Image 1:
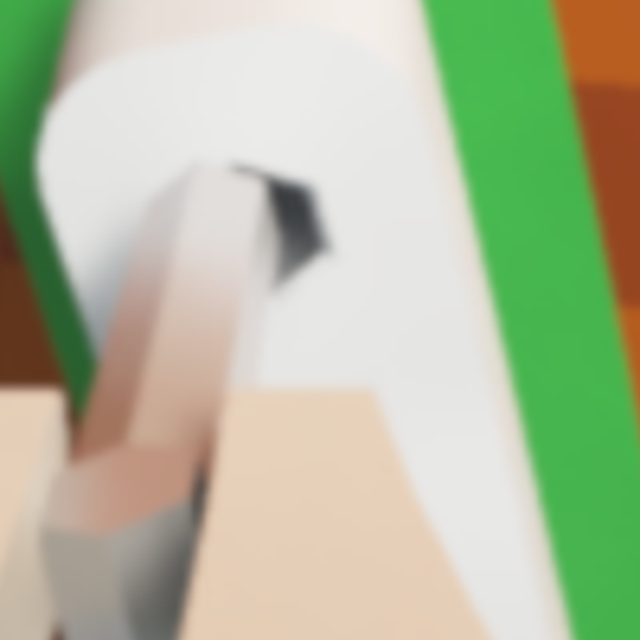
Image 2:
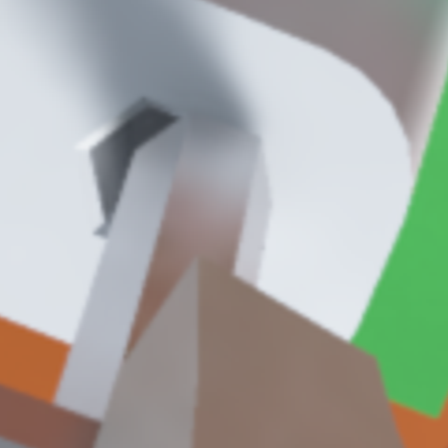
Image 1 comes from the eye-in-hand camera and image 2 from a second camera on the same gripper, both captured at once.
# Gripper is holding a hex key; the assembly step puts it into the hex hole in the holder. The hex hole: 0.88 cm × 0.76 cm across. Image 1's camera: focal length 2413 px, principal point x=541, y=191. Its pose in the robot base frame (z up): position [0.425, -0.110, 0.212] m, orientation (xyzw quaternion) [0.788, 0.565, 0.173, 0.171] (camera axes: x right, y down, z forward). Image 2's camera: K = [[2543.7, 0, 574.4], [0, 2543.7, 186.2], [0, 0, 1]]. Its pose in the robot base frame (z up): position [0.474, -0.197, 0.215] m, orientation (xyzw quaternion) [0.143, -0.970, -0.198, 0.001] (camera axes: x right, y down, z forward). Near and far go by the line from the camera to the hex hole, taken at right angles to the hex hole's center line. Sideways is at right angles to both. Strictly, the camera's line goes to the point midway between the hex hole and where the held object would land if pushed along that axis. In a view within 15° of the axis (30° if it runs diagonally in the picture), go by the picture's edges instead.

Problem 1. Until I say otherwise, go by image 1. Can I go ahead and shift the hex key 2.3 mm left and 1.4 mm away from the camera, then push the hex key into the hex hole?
No. That move goes the wrong way. Tilt the hex key's back end 3° right and 4° away from the camera, pivoting on its tip. Shift the hex key 2.3 mm right and 1.4 mm away from the camera. Then push it straight in.
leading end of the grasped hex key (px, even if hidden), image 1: x=214, y=217
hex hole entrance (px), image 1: x=252, y=238
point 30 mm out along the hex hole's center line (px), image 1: x=235, y=542
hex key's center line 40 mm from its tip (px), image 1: x=130, y=595
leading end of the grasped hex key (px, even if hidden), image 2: x=205, y=174
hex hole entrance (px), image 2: x=160, y=183
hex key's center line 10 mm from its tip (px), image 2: x=185, y=250
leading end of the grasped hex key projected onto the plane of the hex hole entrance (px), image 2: x=206, y=171
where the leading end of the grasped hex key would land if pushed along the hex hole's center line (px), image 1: x=214, y=214
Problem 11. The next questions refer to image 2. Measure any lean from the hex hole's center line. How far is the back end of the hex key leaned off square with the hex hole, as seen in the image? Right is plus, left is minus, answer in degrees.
5°
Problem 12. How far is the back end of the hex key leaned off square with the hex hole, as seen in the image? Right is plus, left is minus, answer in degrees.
5°
